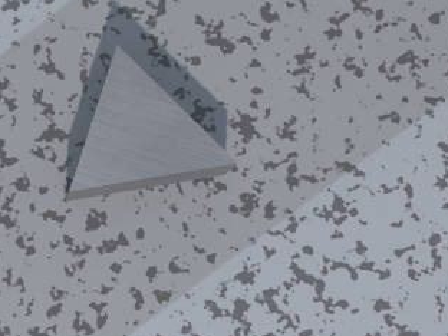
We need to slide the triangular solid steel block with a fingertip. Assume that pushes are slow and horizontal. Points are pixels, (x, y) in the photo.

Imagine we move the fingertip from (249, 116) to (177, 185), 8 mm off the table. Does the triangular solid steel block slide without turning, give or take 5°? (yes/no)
no
